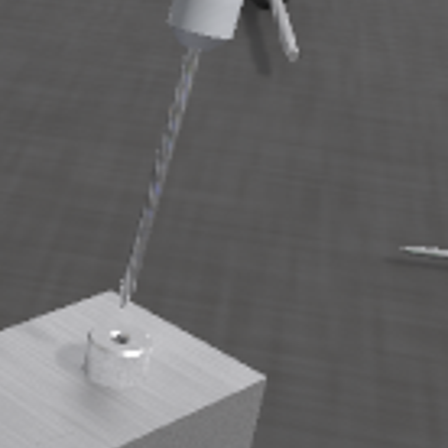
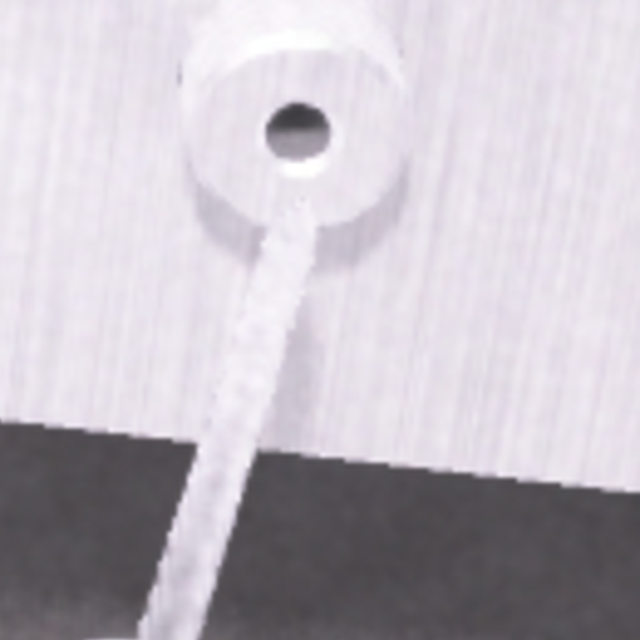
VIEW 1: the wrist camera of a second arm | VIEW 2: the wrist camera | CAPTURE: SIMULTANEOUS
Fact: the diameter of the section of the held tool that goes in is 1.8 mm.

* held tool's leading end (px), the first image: [121, 309]
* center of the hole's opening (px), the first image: [120, 337]
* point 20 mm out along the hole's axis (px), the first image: [142, 194]
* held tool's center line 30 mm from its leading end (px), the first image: [187, 74]
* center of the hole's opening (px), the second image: [298, 137]
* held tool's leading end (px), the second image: [304, 199]
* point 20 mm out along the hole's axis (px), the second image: [332, 420]
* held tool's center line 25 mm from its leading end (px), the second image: [189, 568]
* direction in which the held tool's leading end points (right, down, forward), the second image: [0.27, -0.36, 0.89]
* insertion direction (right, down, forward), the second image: [0.08, -0.37, 0.92]
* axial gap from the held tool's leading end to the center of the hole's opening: 4 mm
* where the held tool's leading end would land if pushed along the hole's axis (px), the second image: [298, 148]
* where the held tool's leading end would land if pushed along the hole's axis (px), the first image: [117, 335]
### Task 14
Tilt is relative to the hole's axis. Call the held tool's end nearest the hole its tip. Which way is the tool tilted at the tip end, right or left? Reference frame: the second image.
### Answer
Right
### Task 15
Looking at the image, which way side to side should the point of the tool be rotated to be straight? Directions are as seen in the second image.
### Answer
Left
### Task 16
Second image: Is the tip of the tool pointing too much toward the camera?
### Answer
No
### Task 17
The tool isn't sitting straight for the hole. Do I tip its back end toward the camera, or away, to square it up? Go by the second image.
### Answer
Away
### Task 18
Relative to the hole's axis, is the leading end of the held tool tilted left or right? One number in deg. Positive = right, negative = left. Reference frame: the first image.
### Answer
-6.6
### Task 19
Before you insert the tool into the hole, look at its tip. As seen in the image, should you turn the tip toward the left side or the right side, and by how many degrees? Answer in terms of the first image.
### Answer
The right side, 6.6 degrees
